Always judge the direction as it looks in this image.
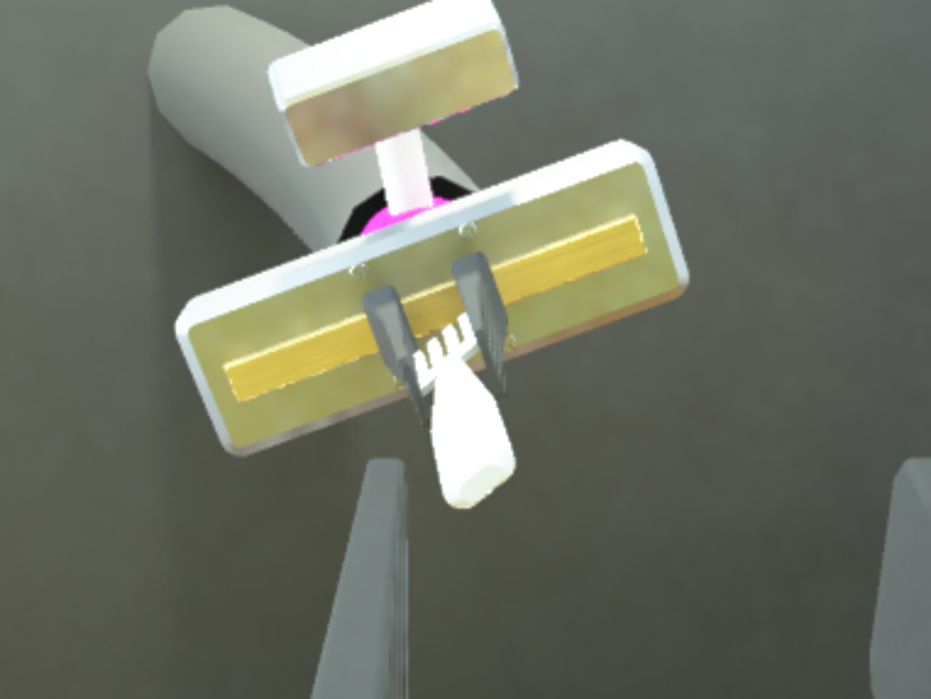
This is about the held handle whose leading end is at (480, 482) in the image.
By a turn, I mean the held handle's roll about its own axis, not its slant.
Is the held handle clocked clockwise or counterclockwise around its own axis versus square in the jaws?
counterclockwise
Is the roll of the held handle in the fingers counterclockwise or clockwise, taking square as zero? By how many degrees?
20° counterclockwise
